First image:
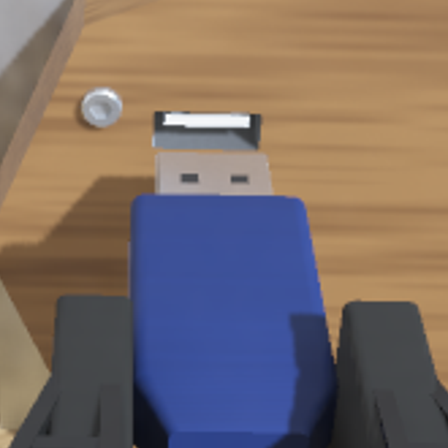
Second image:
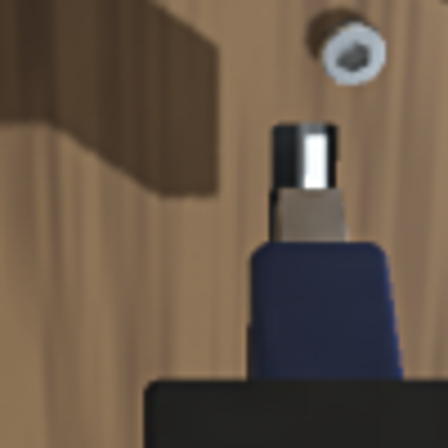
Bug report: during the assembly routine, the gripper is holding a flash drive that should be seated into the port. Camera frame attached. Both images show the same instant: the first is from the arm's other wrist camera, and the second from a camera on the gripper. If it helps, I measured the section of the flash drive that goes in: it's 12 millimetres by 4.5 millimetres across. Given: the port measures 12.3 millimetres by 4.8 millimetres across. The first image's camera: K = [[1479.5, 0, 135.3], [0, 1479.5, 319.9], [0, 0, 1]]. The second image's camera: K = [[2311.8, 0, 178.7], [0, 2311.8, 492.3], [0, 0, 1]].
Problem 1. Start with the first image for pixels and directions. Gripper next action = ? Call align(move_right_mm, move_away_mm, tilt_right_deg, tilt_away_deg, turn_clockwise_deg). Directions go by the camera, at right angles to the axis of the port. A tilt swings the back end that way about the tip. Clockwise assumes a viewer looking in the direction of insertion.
align(-0.1, -0.1, 0, 0, 0)
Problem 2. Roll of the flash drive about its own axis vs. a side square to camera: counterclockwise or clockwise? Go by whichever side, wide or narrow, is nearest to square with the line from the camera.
clockwise
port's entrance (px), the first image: (206, 131)
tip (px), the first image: (210, 169)
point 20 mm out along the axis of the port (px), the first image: (214, 224)
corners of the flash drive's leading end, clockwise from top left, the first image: (156, 150), (267, 152), (264, 188), (155, 186)
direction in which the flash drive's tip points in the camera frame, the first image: [-0.01, -0.59, 0.81]
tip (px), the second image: (306, 261)
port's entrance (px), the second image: (302, 200)
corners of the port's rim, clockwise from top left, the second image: (271, 124), (338, 124), (332, 273), (267, 273)
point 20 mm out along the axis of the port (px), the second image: (315, 346)
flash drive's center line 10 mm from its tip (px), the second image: (312, 338)
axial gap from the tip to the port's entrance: 8.6 mm
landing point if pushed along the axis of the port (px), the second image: (301, 201)
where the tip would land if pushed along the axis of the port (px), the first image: (207, 131)
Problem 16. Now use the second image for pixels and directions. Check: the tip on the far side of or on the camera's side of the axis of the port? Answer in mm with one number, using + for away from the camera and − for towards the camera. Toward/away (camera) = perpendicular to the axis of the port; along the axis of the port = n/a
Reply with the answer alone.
0.1
